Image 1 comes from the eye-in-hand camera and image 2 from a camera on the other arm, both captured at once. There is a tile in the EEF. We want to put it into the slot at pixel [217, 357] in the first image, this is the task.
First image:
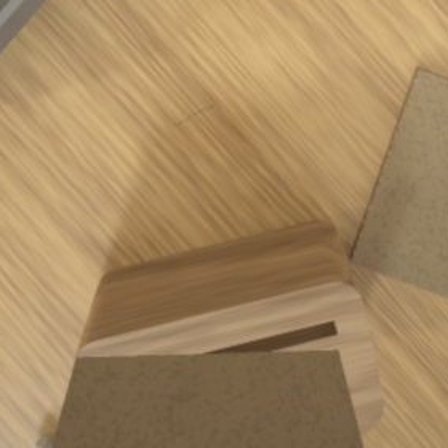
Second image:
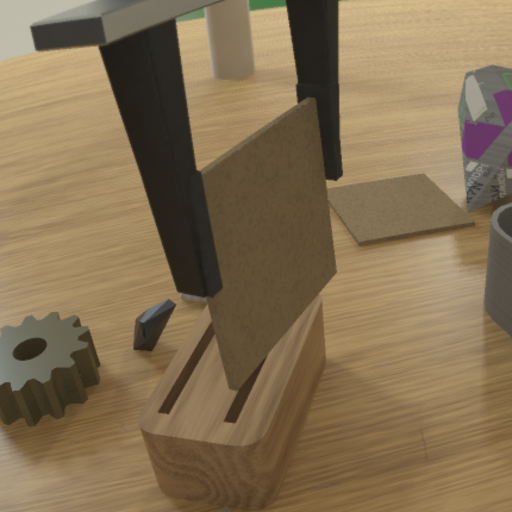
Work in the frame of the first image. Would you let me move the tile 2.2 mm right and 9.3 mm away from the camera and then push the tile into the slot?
No. Swing the tile's rear end 3.2° toward the camera, pivoting on its leading end. Roll it 12.6° counterclockwise, as seen from its rear end. Then make that move, and slide it straight in.
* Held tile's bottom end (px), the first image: x=208, y=358
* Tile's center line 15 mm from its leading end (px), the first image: x=208, y=417
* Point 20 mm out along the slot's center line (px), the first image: x=216, y=428
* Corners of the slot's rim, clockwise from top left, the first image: x=93, y=380, x=335, y=320, x=338, y=334, x=96, y=395
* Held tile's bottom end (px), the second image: x=288, y=325
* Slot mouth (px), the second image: x=263, y=352
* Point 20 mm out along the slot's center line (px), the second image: x=256, y=300
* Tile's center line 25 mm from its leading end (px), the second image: x=276, y=255
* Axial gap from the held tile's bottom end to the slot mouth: 11.7 mm
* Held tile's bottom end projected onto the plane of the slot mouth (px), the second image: x=291, y=354
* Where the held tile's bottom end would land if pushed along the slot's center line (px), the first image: x=209, y=322
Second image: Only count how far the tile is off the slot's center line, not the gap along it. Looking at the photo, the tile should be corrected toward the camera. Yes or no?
No
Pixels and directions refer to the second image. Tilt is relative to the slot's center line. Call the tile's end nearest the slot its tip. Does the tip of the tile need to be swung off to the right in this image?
No.
